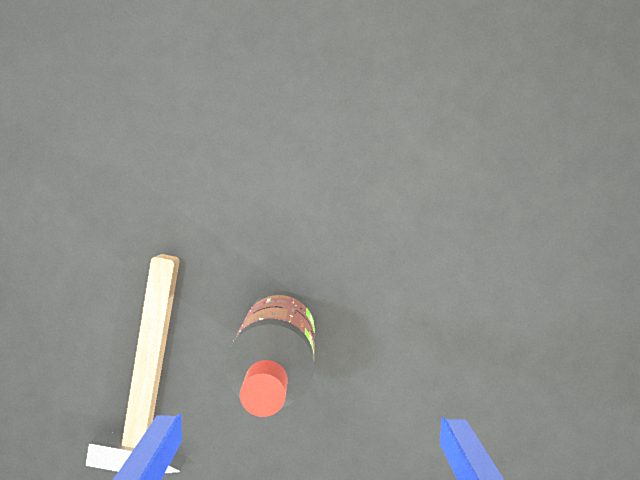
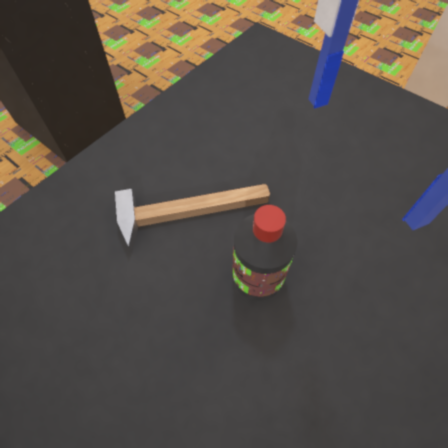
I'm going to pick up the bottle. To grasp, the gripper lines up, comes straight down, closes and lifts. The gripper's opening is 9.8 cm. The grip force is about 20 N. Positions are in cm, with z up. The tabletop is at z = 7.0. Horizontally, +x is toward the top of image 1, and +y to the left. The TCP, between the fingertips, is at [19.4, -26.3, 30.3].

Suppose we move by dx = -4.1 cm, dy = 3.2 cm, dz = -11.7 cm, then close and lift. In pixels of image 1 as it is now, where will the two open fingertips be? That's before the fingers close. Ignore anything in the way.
[190, 385] and [338, 388]

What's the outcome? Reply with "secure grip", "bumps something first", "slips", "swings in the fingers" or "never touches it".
secure grip

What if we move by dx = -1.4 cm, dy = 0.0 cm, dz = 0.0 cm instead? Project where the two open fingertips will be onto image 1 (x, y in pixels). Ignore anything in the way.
[183, 462] and [439, 465]

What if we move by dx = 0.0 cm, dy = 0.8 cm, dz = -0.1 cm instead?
[160, 425] and [417, 428]

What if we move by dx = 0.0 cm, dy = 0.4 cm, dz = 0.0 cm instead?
[170, 427] and [429, 430]

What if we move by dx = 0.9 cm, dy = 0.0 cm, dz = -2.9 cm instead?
[201, 371] and [422, 374]
